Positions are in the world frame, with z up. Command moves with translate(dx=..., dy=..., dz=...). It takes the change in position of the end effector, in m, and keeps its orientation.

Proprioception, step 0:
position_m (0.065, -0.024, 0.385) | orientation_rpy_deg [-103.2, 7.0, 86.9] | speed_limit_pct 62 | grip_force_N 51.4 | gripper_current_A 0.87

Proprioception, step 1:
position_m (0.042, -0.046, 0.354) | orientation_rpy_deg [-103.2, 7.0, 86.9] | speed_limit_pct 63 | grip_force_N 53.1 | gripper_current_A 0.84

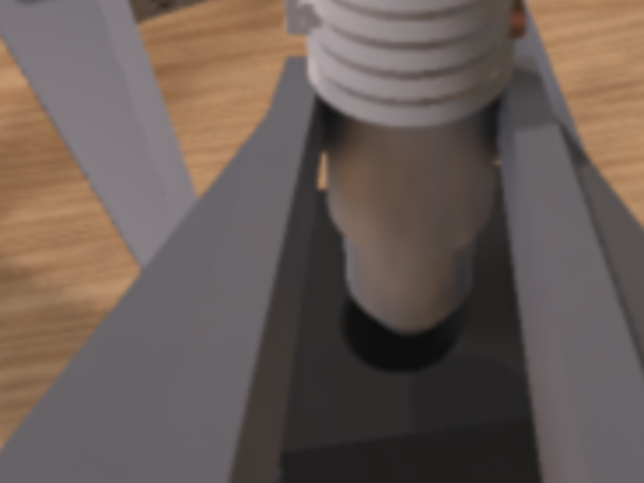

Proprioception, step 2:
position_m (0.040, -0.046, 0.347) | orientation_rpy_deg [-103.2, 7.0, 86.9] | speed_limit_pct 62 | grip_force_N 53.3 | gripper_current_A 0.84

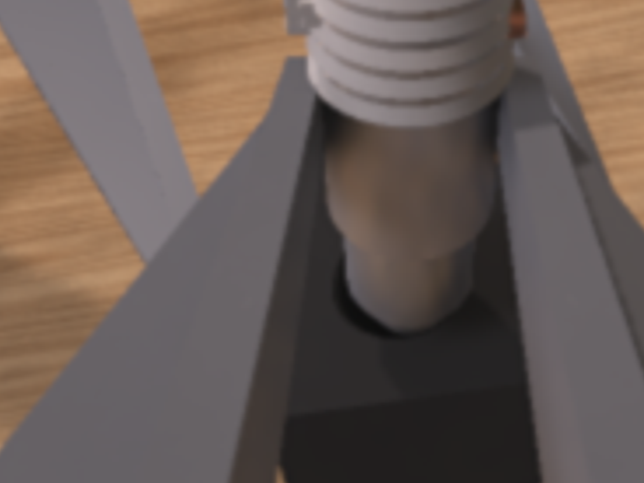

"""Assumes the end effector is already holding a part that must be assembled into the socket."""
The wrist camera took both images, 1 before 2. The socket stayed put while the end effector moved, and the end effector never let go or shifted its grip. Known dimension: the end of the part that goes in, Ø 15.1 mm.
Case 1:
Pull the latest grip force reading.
53.3 N
